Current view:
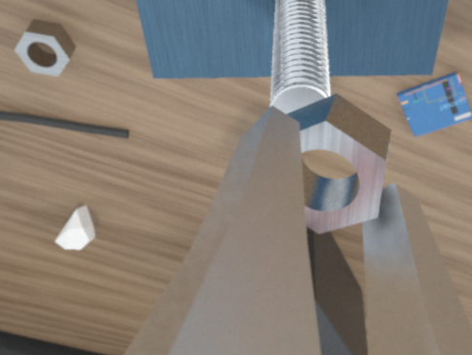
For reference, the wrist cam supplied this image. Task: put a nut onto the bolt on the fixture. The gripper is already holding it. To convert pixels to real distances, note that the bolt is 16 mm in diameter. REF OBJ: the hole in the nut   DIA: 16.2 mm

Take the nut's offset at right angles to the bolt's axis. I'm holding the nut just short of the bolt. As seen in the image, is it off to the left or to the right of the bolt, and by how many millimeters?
To the right, 7 mm
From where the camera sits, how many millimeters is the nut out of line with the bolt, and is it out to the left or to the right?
7 mm, to the right
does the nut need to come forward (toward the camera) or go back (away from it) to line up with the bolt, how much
forward, 2 mm
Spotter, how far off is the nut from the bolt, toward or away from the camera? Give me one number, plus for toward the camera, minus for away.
-2 mm
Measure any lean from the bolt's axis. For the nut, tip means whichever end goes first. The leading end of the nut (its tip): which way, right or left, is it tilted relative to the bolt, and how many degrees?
Right, 12°
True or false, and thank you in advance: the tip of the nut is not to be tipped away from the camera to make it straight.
True
